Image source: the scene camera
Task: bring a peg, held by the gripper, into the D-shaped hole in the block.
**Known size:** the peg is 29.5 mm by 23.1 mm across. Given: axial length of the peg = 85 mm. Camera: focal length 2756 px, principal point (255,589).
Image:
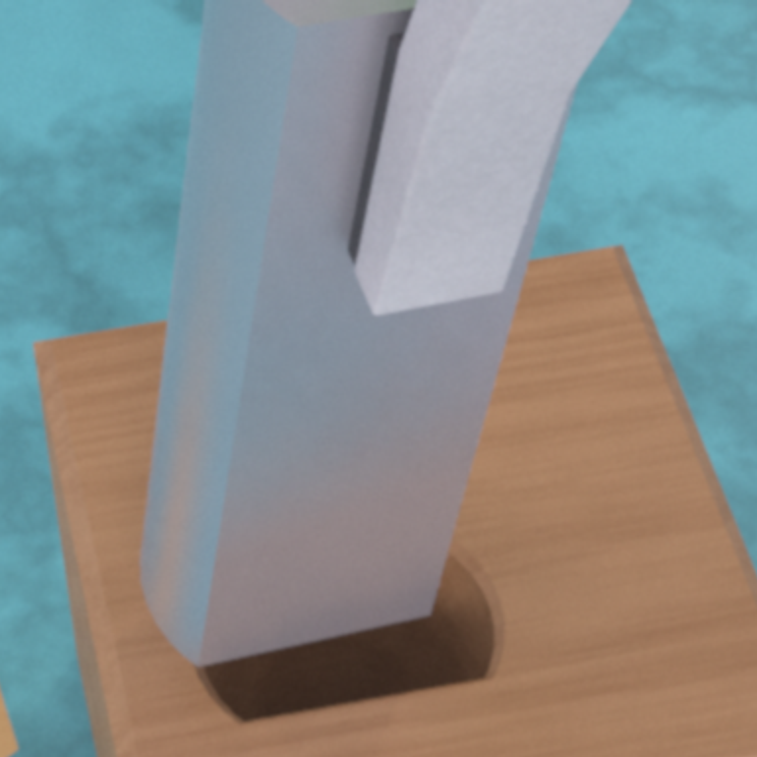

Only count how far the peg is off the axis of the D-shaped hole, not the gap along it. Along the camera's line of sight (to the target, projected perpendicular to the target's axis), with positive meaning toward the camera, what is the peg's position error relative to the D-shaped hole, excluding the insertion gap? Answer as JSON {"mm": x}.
{"mm": -2.6}

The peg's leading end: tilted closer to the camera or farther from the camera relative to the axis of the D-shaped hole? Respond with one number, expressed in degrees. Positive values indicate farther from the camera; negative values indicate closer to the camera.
+5

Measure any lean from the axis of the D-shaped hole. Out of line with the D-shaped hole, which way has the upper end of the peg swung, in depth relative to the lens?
Toward the lens

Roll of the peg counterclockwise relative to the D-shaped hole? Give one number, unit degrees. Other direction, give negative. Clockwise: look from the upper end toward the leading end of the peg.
+7

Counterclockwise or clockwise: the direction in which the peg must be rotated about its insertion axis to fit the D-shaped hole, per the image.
clockwise

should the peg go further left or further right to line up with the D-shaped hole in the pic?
further right

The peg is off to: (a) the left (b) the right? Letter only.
a
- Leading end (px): (288,571)
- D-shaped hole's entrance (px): (346,627)
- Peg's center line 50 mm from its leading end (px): (353,235)
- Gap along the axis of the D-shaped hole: 5.8 mm
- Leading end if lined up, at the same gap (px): (345,590)
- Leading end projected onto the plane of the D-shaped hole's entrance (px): (289,608)
